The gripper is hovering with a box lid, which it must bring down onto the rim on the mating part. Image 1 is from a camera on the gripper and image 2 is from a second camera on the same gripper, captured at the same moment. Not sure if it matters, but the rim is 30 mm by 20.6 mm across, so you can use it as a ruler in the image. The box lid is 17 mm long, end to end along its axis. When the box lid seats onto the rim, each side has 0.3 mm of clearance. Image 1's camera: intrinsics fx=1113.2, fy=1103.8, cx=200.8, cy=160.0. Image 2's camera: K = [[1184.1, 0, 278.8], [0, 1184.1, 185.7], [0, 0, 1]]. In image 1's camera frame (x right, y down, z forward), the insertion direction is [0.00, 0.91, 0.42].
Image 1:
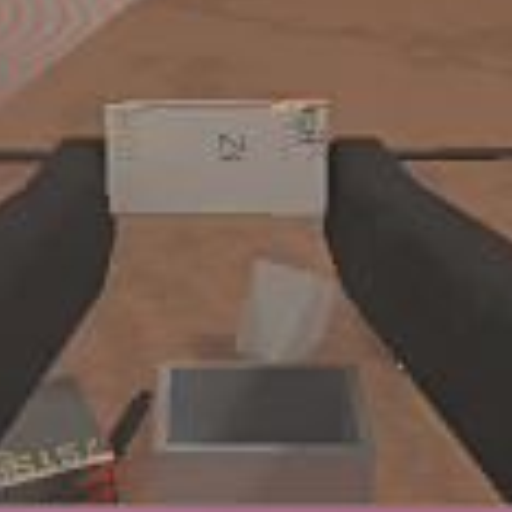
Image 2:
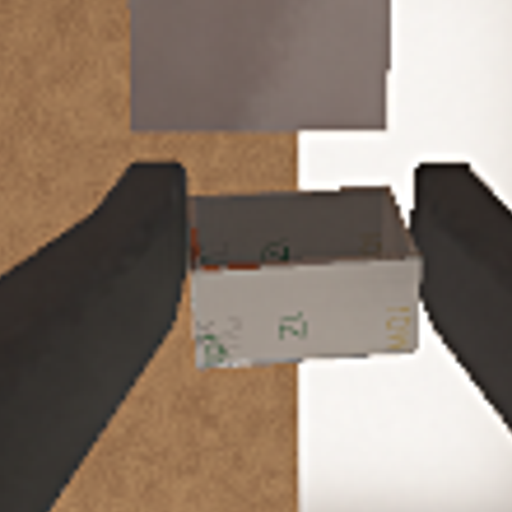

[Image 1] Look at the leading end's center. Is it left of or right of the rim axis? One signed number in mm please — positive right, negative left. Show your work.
Leading end at x=222, y=206, rim at x=260, y=403
Gap along the axis ≈ 16.3 mm
Pushed straight on, it lands at x=222, y=291
Its miss has a component of 40.2 px left
Scale that way ≈ 6.43 px/mm
Offset = 40.2 / 6.43 = 6.3 mm
=> -6.3
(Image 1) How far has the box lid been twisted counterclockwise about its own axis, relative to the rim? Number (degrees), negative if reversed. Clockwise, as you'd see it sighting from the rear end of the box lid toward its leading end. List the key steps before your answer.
Across its leading end, its midline runs from x=121, y=205 to x=325, y=206
Matched to the rim, that would run from x=120, y=207 to x=325, y=205
So it's rolled about 6° clockwise
=> -6
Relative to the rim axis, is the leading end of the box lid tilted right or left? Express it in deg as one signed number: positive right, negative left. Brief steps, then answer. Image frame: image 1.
Leading end at x=222, y=206
10 mm back along its center line: x=222, y=145
If it were straight, that would be at x=223, y=150
The difference has a component of 1.3 px left
At about 6.27 px/mm, that's 1.3 / 6.27 = 0.2 mm
Its rear end leans asin(0.2 / 10) = 1° that way, so its leading end points right
=> 1
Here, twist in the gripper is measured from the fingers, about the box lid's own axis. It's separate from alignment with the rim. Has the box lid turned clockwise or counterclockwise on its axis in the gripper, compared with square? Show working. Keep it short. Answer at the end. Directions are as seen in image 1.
Across its leading end, its midline runs from x=121, y=205 to x=325, y=206
Square in the fingers, that would run from x=120, y=207 to x=325, y=205
So it's rolled about 6° clockwise
=> Clockwise
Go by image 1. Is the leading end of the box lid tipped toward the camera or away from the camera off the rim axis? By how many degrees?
21° toward
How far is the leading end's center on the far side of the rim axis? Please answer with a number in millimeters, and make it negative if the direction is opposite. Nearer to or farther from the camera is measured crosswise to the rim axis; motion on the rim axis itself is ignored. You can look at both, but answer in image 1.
30.4
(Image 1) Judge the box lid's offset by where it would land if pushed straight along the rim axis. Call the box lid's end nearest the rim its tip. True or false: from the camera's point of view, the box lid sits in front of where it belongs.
False
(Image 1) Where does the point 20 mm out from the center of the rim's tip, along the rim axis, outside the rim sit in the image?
x=263, y=284
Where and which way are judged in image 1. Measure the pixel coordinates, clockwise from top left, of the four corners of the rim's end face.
x=158, y=362, x=356, y=361, x=375, y=450, x=153, y=451
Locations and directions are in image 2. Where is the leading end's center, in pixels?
x=298, y=224
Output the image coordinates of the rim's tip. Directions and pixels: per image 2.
x=261, y=128
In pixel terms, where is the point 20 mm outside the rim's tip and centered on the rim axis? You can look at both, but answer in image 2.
x=262, y=286
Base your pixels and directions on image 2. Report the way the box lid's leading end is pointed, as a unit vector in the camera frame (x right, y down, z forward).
[-0.01, -0.89, -0.45]
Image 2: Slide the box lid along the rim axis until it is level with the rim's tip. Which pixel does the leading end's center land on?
x=297, y=117
